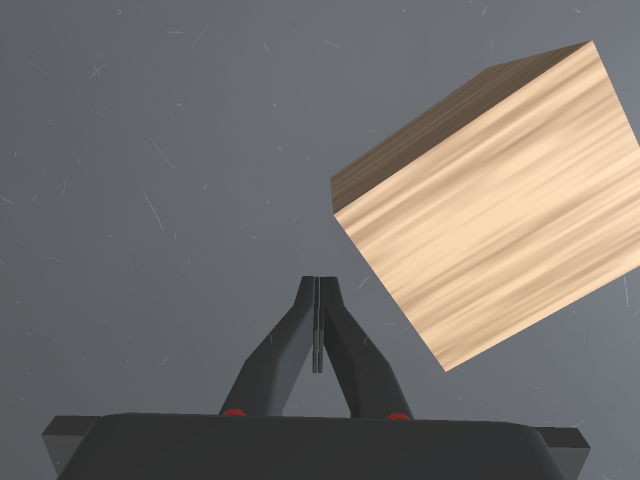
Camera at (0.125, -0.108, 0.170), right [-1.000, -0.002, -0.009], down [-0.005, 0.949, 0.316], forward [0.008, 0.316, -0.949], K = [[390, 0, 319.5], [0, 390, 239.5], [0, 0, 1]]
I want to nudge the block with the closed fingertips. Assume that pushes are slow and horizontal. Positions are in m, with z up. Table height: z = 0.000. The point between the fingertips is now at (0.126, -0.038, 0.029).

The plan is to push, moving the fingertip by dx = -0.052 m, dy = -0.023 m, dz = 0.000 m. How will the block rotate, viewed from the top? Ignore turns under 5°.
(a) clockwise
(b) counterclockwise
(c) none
b

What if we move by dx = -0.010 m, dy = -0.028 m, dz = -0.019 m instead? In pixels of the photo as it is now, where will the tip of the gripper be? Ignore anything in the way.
(343, 214)

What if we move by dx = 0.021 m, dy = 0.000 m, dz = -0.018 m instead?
(273, 276)
